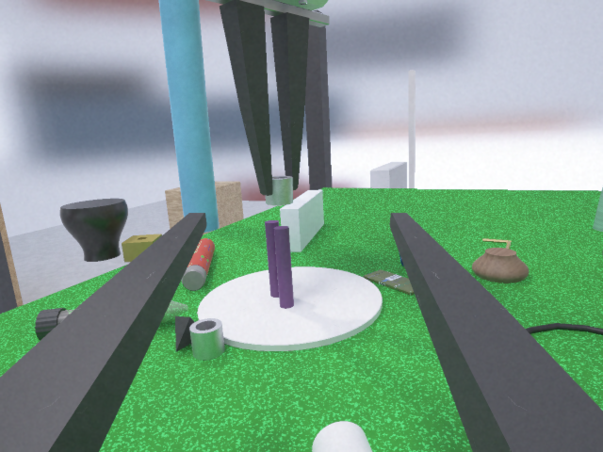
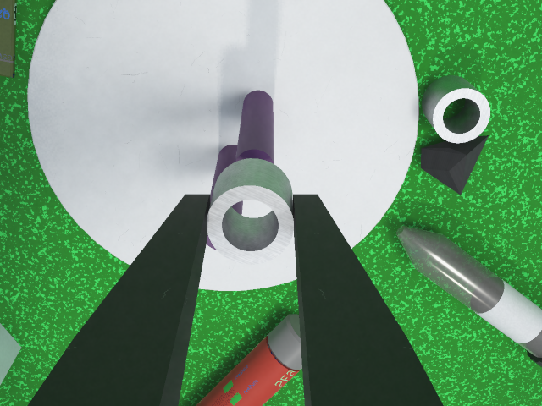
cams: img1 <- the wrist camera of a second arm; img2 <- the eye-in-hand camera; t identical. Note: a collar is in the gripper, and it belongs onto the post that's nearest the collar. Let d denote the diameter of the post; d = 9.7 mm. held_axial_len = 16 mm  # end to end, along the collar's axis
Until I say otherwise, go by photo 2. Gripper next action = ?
It's lined up and straight, so guide it straight on.
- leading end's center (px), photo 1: (279, 203)
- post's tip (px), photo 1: (281, 227)
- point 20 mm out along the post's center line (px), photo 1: (279, 196)
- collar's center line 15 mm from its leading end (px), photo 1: (278, 179)
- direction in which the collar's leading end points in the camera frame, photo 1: [0.02, 0.97, 0.23]
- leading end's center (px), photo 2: (253, 194)
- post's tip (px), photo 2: (254, 167)
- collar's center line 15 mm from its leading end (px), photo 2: (250, 223)
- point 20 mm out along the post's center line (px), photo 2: (252, 202)
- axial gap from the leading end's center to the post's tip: 16 mm
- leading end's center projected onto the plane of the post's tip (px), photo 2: (254, 167)
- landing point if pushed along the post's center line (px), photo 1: (281, 227)
